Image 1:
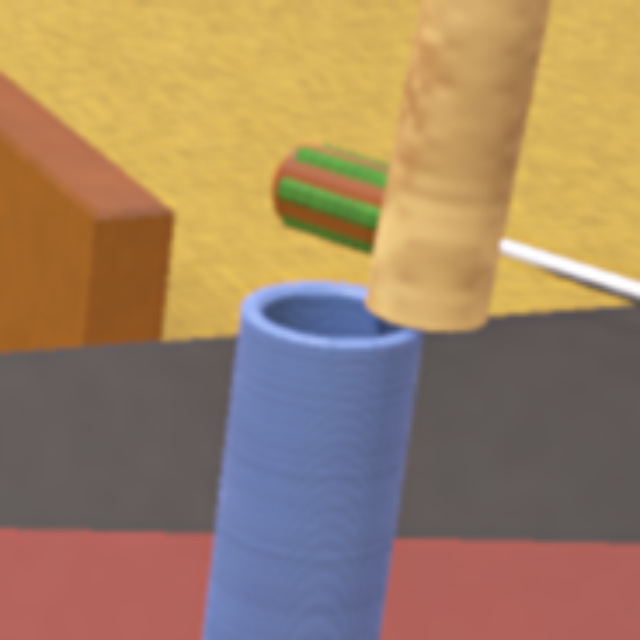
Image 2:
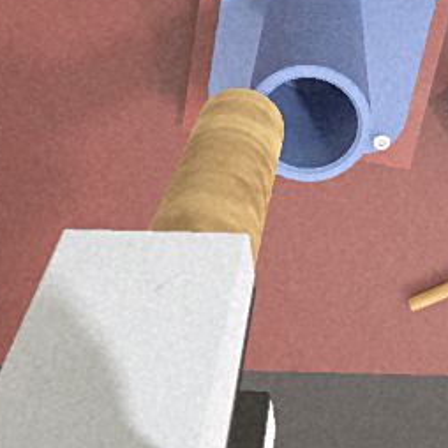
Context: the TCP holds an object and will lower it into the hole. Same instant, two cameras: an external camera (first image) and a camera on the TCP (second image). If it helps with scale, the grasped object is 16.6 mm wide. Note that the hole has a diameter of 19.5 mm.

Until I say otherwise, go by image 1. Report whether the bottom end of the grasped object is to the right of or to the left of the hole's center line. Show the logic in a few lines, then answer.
Leading end at [426, 308], hole at [333, 312]
Gap along the axis ≈ 0.5 mm
Pushed straight in, it lands at [425, 312]
Its miss has a component of 91.3 px to the right
Scale that way ≈ 7.44 px/mm
Offset = 91.3 / 7.44 = 12.3 mm
So: Right
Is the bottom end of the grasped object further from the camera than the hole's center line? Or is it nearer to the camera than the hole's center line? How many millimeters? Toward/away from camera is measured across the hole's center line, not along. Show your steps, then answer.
Image 1: leading end at [426, 308], hole at [333, 312]
Image 2: leading end at [240, 128], hole at [307, 125]
Let g be the gap along the axis, d the offset away from image 1's camera, and s the offset to the right in image 1
s ≈ 12.3 mm
In image 1 it looks 1.7 mm out along the axis: 0.94 g + 0.34 d = 1.7
In image 2 it looks 1.1 mm out along the axis: 0.42 g + 0.89 d - 0.19 s = 1.1
Solving: g = 0.5 mm, d = 3.6 mm
So: Further, 3.6 mm
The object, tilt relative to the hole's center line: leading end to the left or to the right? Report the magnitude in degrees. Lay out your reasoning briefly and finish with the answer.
Leading end at [426, 308]
30 mm back along its center line: [467, 97]
If it were straight, that would be at [456, 96]
The difference has a component of 10.7 px to the right
At about 7.68 px/mm, that's 10.7 / 7.68 = 1.4 mm
Its back end leans asin(1.4 / 30) = 3° that way, so its leading end points to the left
So: Left, 3°
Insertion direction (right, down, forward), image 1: [-0.02, 0.88, 0.48]
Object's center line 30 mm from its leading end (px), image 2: [215, 204]
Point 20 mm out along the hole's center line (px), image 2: [305, 174]
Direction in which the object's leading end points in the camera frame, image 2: [0.02, -0.43, 0.90]
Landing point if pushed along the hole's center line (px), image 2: [241, 126]
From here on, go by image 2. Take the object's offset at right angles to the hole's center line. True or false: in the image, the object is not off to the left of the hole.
False
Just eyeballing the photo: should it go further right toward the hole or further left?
It should go further right.
